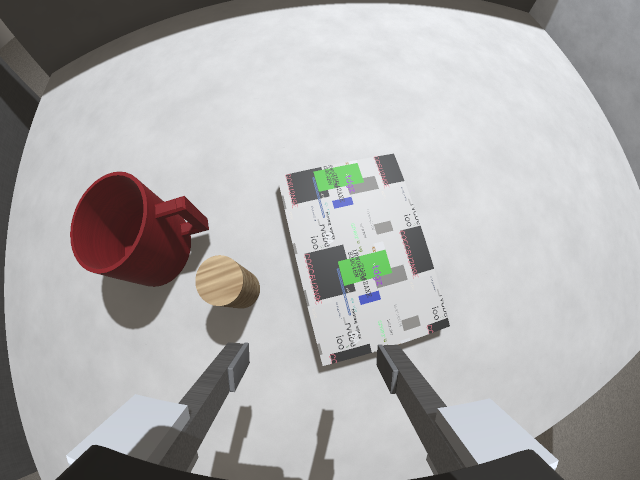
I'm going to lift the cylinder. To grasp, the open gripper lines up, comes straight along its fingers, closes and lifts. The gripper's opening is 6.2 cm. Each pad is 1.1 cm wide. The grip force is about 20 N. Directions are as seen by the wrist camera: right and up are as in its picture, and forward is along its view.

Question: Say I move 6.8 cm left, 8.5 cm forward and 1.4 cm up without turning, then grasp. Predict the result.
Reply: It's held firmly, and lifts cleanly.

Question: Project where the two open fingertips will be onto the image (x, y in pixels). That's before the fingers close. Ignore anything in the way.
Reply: [192, 291] and [266, 295]

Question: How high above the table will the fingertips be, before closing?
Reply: 5.5 cm
